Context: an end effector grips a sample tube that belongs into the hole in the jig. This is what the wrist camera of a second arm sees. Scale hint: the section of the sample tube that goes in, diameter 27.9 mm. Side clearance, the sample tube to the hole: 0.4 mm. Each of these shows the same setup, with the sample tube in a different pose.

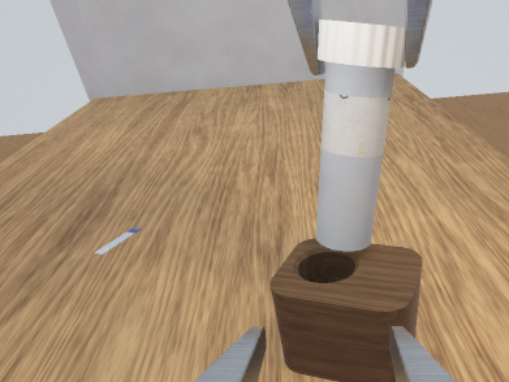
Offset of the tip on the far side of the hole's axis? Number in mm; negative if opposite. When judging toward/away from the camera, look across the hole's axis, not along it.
+11.4

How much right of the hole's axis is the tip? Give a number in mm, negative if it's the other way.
+9.2

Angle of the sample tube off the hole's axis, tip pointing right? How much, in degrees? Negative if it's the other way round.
-8

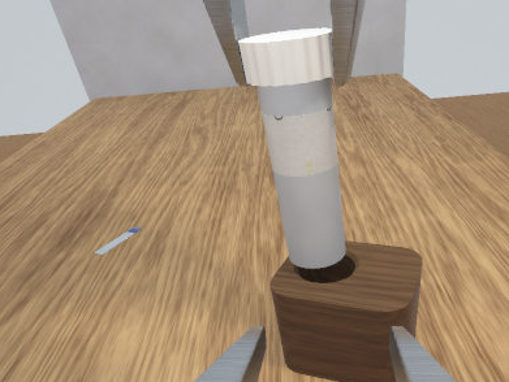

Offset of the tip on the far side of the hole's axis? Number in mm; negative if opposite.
+2.1

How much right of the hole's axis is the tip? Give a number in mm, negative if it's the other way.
-3.9

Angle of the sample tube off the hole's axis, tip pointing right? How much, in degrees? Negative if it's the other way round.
+2

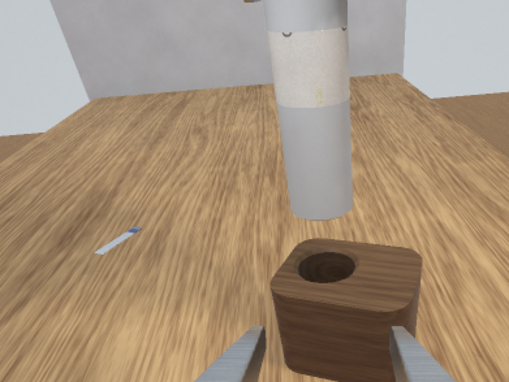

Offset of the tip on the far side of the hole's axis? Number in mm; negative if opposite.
0.0

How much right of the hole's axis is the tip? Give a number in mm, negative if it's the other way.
0.0

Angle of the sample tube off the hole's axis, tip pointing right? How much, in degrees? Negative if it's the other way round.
0
